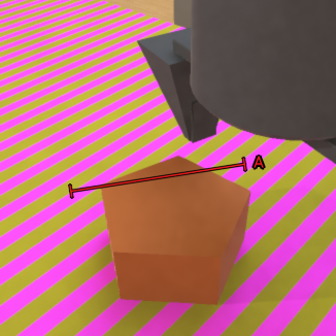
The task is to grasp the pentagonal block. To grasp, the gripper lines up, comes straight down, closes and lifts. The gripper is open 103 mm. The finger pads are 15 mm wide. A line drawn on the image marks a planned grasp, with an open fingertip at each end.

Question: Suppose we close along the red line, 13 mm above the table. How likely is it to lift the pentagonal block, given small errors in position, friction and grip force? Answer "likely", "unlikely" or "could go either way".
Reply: unlikely
